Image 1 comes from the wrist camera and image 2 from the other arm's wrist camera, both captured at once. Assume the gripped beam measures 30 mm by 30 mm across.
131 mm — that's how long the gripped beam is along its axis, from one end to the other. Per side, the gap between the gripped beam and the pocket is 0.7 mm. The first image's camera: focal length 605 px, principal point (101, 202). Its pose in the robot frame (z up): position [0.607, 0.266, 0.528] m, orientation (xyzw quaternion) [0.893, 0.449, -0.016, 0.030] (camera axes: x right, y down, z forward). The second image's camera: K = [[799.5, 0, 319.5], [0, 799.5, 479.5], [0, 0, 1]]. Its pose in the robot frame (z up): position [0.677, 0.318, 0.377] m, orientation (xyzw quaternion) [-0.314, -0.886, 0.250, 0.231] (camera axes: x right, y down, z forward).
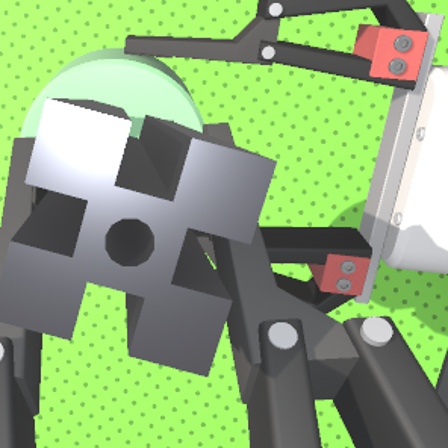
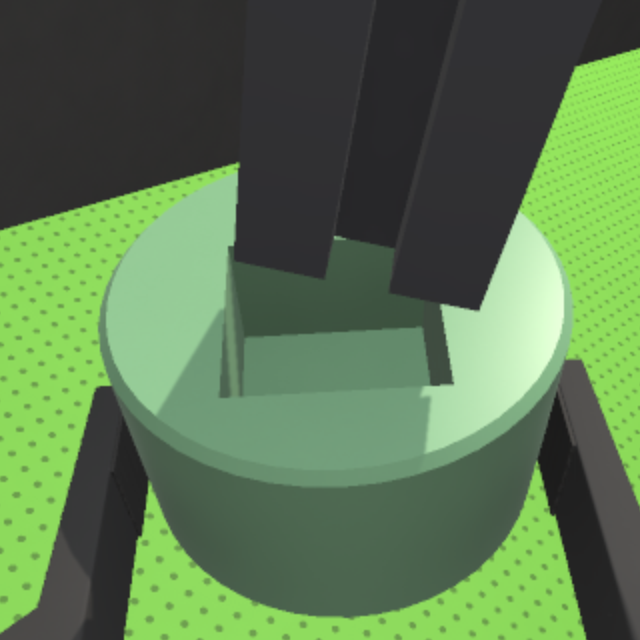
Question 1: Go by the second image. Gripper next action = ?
Tilt the gripped beam's rear end 11 degrees left, pivoting on its tip. Roll it 10 degrees counterclockwise, as seen from its rear end. Move the gripped beam 5.7 mm left and 1.9 mm closer to the camera. Then slide it straight in.

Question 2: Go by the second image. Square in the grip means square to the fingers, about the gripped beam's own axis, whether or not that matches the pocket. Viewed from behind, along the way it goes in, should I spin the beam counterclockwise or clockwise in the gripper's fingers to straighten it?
counterclockwise

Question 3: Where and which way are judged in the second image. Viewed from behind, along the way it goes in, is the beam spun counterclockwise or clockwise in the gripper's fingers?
clockwise
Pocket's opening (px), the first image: (126, 158)
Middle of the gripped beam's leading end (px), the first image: (122, 154)
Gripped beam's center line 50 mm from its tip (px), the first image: (123, 170)
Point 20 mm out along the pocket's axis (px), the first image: (125, 174)
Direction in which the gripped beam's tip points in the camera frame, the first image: [0.03, -0.17, 0.99]
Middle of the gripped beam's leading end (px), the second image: (370, 210)
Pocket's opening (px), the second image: (331, 309)
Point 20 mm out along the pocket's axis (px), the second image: (325, 189)
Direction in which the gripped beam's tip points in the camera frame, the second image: [-0.13, 0.57, 0.81]
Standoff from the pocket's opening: 15.2 mm
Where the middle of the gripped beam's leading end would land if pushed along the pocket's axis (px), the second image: (370, 299)
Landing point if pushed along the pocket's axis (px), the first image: (123, 142)

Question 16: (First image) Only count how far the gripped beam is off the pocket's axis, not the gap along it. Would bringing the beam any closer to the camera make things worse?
Yes

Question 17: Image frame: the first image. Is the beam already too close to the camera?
Yes
